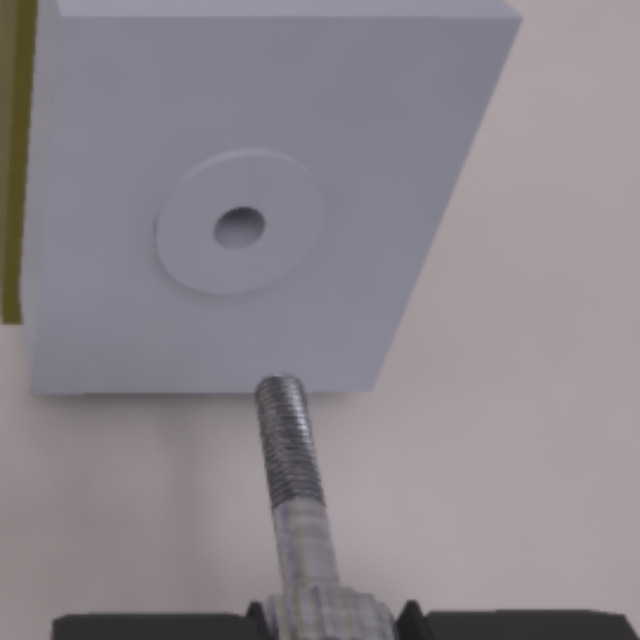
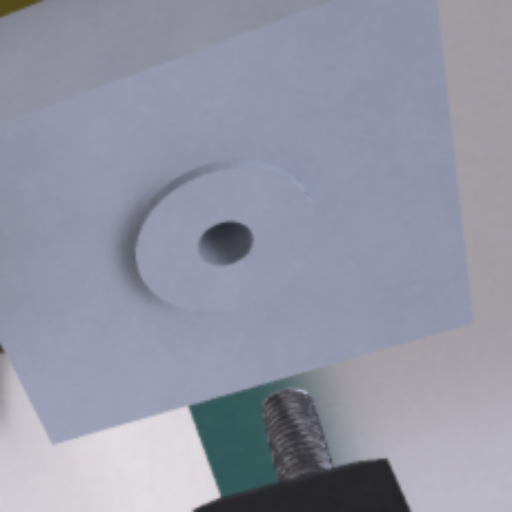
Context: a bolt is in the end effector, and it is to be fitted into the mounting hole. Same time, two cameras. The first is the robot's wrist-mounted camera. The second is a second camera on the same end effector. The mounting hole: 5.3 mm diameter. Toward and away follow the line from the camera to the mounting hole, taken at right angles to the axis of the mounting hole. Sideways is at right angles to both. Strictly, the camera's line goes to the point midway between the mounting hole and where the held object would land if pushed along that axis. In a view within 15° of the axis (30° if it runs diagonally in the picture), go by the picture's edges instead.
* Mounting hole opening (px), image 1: [239, 228]
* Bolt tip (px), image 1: [278, 388]
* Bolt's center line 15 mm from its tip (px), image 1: [303, 536]
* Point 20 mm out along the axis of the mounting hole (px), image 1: [294, 355]
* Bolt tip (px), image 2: [287, 406]
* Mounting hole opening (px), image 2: [225, 244]
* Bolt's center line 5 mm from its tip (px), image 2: [299, 449]
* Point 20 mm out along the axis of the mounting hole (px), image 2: [279, 389]
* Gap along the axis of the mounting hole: 24.2 mm
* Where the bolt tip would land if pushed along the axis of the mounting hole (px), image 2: [219, 223]
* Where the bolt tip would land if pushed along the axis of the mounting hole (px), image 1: [214, 228]
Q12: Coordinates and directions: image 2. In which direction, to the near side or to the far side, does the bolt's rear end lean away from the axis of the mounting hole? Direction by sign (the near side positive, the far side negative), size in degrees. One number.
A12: 8
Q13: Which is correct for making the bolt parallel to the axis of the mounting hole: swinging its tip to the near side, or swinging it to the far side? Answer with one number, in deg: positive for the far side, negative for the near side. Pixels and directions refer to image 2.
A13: -8
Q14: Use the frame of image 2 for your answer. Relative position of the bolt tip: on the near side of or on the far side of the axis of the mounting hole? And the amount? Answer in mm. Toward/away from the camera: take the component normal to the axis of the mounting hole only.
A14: 2.6 mm to the near side
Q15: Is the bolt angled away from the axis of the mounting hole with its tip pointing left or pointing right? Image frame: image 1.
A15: Right
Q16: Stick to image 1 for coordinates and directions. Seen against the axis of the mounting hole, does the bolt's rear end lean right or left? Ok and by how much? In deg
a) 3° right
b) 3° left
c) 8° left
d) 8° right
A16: c
